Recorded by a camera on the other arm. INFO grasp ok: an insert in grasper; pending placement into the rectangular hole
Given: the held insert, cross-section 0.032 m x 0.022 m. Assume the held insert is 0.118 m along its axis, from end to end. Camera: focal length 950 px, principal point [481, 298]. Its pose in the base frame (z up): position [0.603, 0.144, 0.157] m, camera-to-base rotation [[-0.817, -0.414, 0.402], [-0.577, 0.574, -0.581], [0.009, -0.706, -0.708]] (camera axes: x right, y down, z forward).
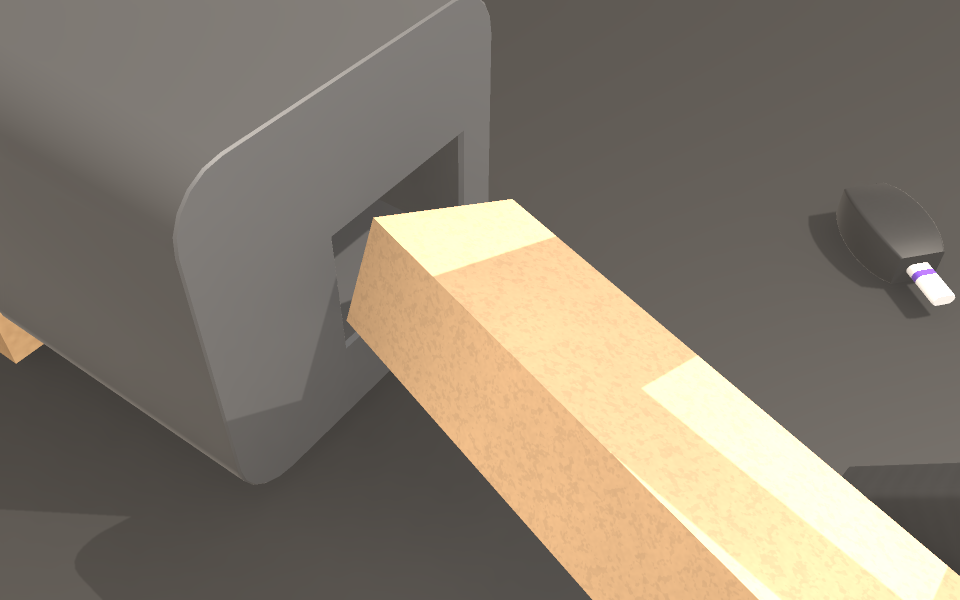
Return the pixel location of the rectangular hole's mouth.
[405, 238]

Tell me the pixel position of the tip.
[431, 258]

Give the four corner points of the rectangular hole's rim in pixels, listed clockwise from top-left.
[334, 238], [461, 136], [462, 239], [348, 342]

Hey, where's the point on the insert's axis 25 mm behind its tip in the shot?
[515, 339]

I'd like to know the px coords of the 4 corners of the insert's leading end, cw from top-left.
[373, 217], [512, 199], [479, 292], [346, 320]

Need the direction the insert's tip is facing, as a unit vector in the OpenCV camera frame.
[-0.60, -0.58, 0.55]

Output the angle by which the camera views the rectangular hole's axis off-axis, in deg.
61

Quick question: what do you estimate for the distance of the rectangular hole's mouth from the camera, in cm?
18.2 cm

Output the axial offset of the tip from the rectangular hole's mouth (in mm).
8.2

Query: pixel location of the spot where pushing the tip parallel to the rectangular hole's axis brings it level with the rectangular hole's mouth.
[396, 240]

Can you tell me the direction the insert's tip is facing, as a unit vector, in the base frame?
[0.95, -0.31, 0.01]

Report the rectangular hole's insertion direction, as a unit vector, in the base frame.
[1.00, 0.00, 0.00]

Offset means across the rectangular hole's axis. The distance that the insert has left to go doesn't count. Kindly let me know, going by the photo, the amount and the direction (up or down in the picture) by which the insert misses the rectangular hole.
Down, 1.1 mm

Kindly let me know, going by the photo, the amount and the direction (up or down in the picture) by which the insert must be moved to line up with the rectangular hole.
Up, 1.1 mm

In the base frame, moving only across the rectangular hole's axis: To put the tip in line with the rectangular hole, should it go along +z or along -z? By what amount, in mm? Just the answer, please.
1.3 mm -z

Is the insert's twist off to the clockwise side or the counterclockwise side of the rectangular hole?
clockwise

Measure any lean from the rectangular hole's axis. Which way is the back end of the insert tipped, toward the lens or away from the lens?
Toward the lens

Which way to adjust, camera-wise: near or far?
Far.

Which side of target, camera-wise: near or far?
Near.

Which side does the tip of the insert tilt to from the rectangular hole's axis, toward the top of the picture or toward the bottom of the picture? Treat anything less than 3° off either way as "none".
Up

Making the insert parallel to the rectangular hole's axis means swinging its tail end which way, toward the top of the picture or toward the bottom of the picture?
Up

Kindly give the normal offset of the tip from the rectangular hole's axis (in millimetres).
2.8
